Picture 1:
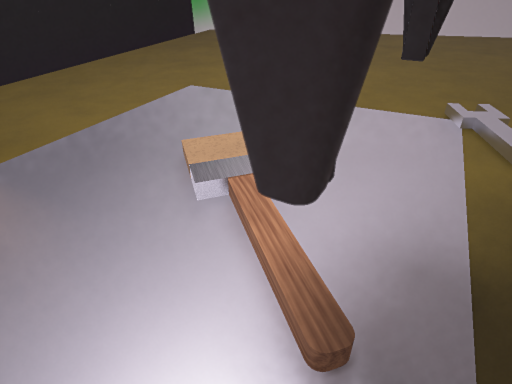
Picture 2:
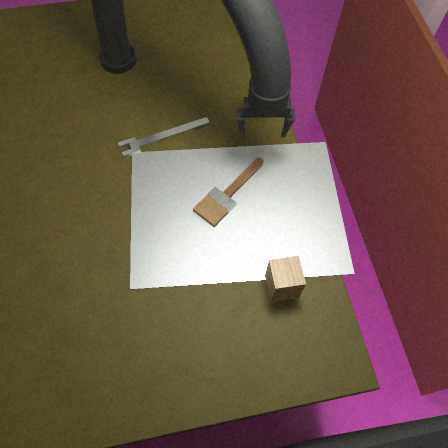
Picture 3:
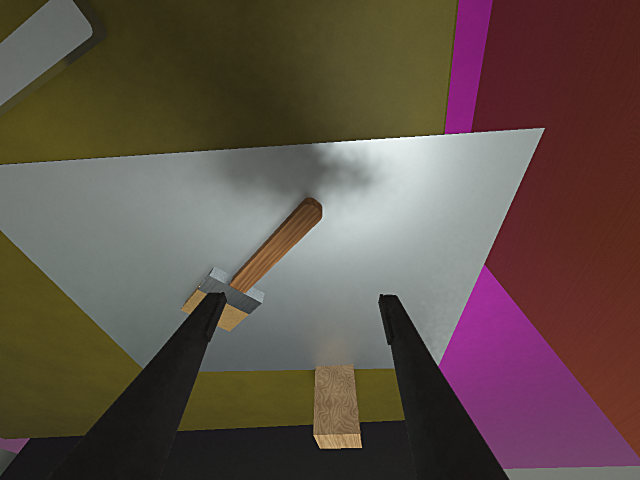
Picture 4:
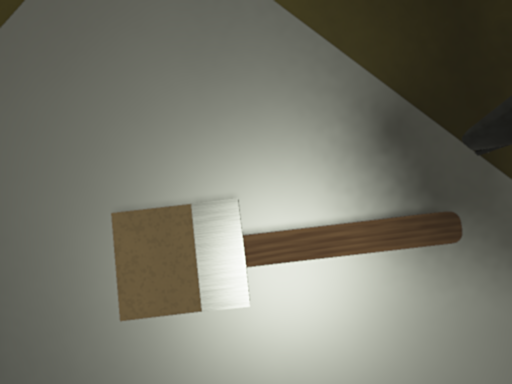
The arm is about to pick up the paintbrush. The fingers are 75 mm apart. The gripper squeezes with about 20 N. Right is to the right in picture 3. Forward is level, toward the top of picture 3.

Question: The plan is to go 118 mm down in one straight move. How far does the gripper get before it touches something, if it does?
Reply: About 97 mm
